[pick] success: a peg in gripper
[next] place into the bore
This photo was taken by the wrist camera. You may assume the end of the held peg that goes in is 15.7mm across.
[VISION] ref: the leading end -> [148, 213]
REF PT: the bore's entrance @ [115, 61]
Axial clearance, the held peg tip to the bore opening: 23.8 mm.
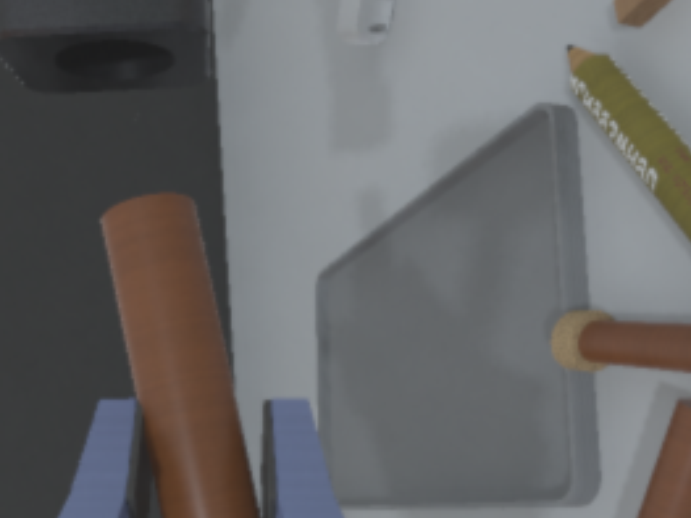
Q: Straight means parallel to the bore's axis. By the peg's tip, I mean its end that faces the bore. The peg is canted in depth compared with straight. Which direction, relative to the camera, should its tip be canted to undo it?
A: Toward the camera
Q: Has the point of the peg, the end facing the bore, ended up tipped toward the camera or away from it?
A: Away from it
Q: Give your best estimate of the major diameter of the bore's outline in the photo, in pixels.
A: 122 px
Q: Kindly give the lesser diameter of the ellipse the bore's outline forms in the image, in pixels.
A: 40 px
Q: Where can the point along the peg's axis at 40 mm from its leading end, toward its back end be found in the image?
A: [197, 450]
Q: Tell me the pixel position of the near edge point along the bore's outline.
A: [113, 39]
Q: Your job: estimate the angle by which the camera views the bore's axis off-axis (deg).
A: 72.6°
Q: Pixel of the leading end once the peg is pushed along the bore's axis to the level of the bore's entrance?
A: [140, 61]
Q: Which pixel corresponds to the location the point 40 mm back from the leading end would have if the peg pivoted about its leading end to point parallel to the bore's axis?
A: [160, 452]
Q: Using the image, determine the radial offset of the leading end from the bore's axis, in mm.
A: 4.0 mm
